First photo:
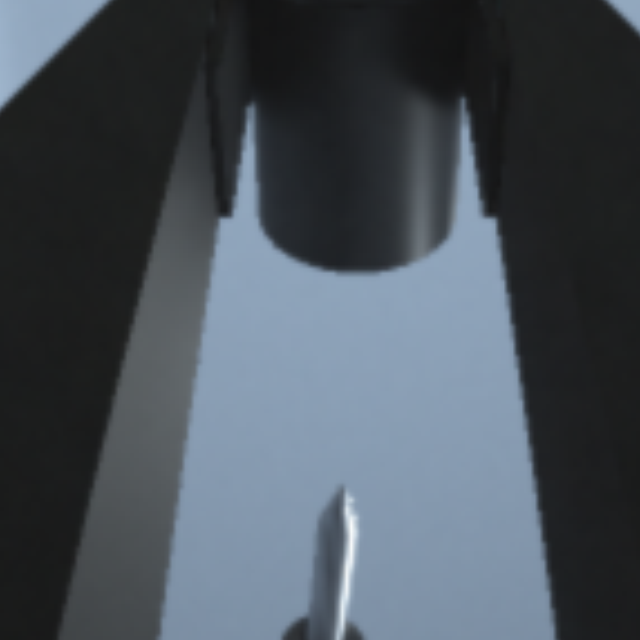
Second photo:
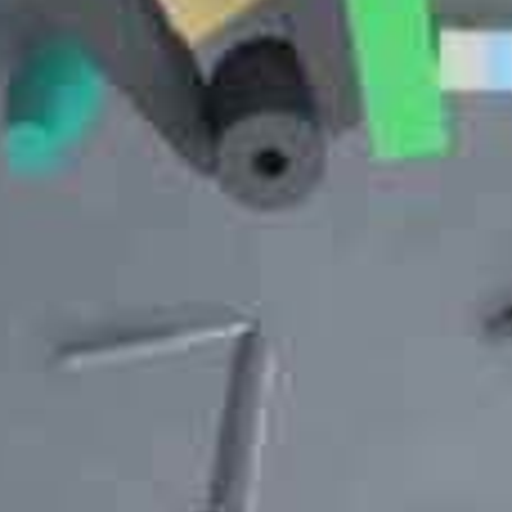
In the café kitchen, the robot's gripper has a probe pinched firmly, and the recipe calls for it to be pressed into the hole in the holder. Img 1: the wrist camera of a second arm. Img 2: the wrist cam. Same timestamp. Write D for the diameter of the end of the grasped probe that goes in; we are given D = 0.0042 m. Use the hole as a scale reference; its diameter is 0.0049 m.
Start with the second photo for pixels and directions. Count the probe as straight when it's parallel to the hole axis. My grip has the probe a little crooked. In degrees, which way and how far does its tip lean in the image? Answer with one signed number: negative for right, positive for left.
-5°

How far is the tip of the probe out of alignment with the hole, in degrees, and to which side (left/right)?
5 degrees, right

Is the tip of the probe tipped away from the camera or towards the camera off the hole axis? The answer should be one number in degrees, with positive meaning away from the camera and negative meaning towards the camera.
0
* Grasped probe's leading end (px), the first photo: (342, 488)
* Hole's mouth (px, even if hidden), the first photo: (357, 213)
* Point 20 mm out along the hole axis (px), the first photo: (357, 380)
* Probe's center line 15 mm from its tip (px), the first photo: (332, 567)
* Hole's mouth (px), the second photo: (269, 163)
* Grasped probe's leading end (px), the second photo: (257, 319)
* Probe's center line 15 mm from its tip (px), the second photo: (244, 409)
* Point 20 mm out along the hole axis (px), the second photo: (270, 240)
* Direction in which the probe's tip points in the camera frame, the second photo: [0.12, -0.72, 0.68]
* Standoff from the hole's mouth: 36.3 mm
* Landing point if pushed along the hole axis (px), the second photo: (257, 163)
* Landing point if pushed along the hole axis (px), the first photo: (338, 217)

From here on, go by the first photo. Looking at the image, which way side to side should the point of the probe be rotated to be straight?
Left
